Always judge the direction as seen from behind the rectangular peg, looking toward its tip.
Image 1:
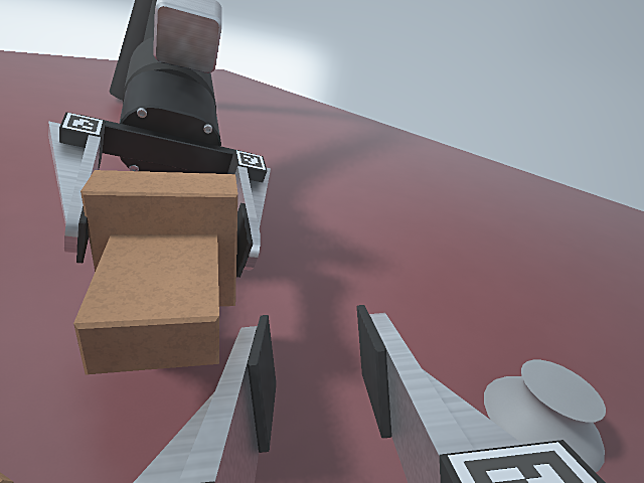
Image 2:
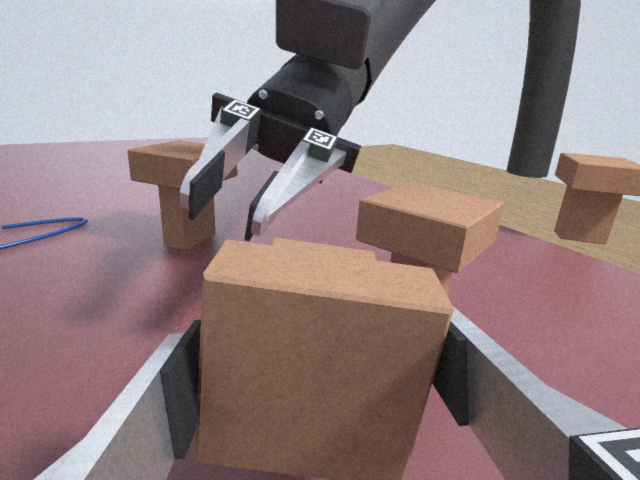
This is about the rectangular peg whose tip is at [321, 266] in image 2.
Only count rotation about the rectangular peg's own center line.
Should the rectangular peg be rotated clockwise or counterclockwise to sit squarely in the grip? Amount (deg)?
counterclockwise, 12 degrees
